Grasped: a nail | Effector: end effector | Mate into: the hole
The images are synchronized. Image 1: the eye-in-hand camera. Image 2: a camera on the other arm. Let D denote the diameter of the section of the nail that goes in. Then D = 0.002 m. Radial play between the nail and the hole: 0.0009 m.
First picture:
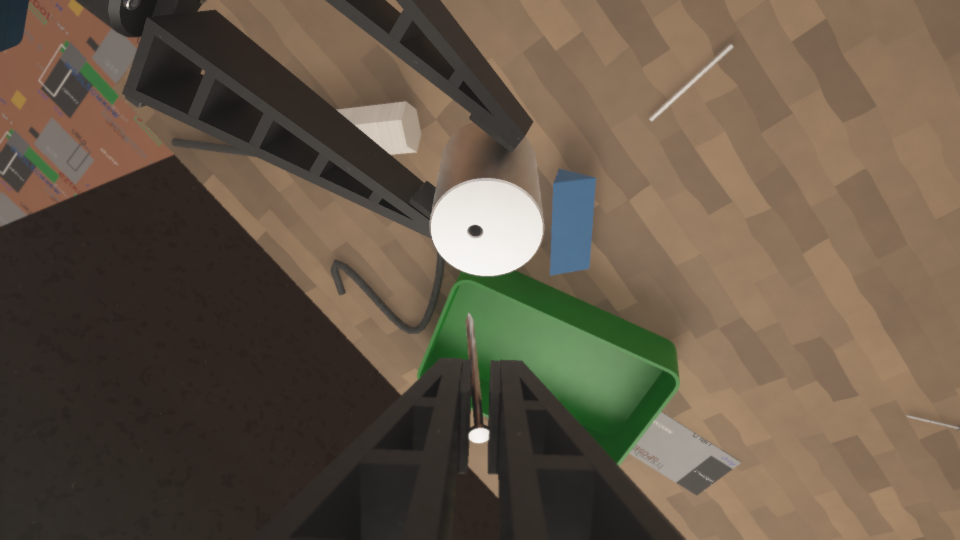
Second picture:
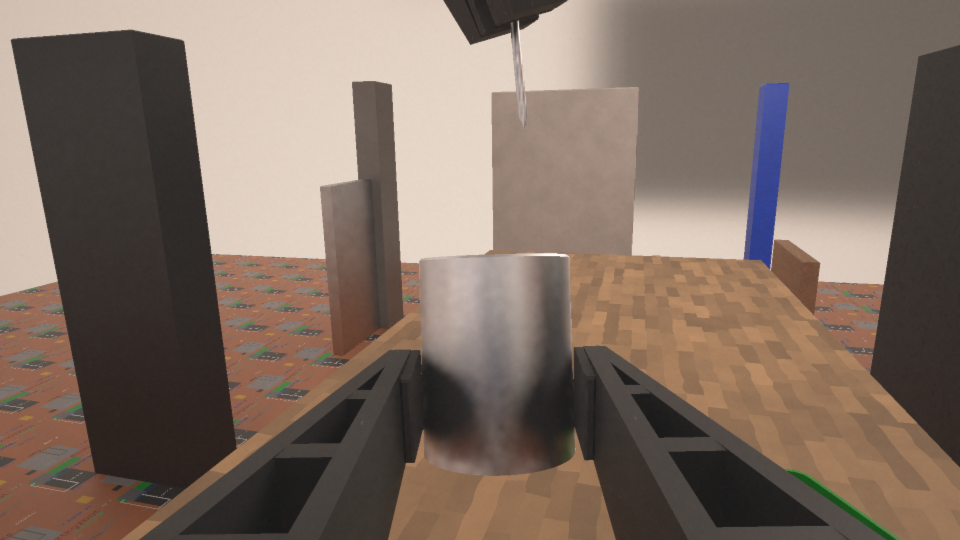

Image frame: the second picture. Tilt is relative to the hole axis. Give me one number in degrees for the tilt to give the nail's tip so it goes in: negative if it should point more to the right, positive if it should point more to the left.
+3°
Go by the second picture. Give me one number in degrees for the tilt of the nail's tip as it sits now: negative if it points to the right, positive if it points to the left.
-3°
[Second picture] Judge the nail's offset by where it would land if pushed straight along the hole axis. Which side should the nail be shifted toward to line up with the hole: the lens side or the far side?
the lens side
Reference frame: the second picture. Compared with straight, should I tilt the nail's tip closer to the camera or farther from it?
Farther from the camera.
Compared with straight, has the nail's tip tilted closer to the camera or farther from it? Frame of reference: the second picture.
Closer to the camera.
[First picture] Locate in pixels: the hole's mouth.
[475, 231]
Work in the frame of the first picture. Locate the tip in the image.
[468, 313]
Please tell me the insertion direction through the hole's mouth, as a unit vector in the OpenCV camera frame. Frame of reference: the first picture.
[0.02, -0.59, 0.81]
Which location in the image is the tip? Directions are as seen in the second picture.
[524, 127]
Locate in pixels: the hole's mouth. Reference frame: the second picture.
[503, 256]
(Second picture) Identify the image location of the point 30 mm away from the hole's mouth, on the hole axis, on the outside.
[499, 115]
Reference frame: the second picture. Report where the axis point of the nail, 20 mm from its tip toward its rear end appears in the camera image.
[515, 39]
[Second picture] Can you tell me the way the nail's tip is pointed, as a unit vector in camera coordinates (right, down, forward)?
[0.08, 0.99, -0.10]
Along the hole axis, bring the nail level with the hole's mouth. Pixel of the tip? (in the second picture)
[527, 256]
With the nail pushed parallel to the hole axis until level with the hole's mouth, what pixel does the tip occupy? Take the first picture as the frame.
[472, 249]
